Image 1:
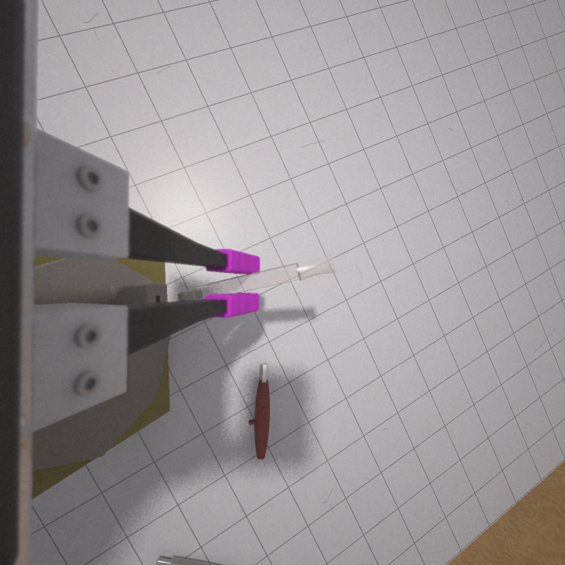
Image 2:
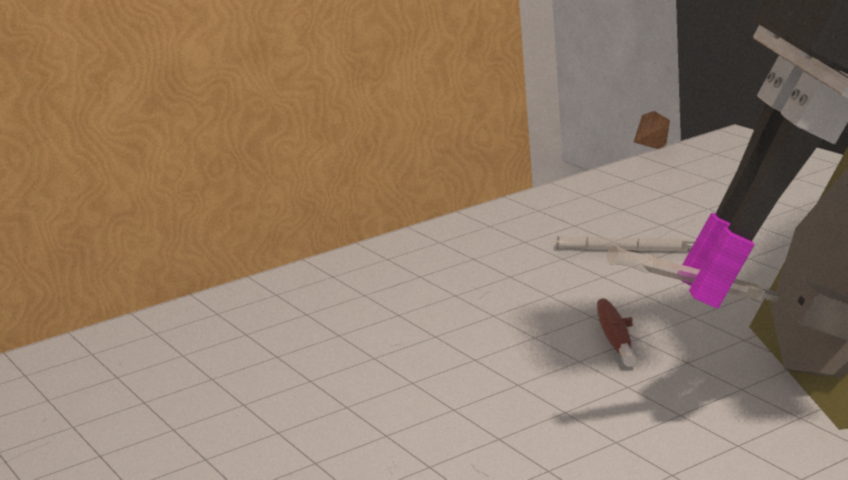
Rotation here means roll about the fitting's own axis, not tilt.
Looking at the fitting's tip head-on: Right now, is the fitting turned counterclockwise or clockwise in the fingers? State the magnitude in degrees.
counterclockwise, 1°
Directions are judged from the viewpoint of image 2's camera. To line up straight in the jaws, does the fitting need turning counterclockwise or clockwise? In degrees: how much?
counterclockwise, 1°
